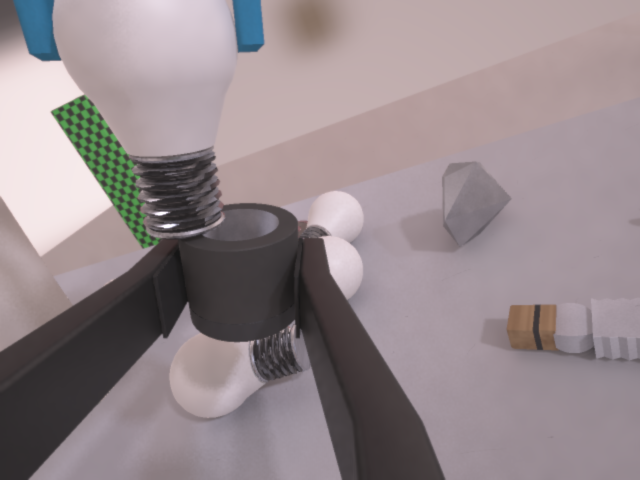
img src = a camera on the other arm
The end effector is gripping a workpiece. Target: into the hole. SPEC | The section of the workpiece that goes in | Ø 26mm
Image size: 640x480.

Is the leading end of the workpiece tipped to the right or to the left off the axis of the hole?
right
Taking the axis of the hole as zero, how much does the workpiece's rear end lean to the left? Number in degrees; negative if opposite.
2
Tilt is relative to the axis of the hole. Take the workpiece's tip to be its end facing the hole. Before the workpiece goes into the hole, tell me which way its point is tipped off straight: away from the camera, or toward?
Toward
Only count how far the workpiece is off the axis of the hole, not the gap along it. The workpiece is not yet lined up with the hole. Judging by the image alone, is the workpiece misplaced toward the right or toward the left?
Toward the left
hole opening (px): [238, 223]
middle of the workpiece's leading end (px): [186, 224]
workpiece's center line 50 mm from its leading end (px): [156, 62]
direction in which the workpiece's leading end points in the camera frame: [0.04, 0.91, 0.41]
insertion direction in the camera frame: [0.00, 0.90, 0.43]
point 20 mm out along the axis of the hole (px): [233, 166]
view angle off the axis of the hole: 67 degrees
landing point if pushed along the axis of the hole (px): [187, 228]
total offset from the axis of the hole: 17 mm
